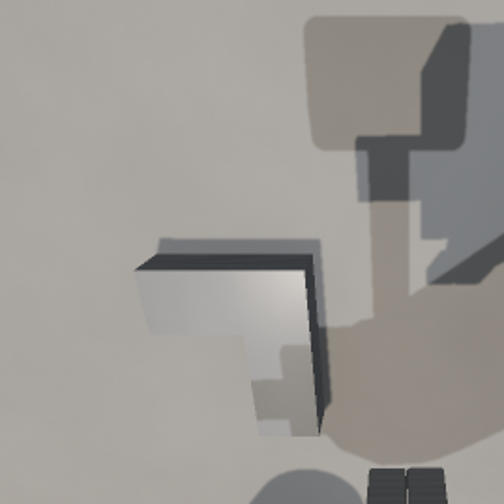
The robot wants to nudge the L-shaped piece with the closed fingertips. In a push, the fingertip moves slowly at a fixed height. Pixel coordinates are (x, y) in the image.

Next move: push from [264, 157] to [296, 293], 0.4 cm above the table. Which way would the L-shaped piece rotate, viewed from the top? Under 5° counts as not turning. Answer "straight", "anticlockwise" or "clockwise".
clockwise
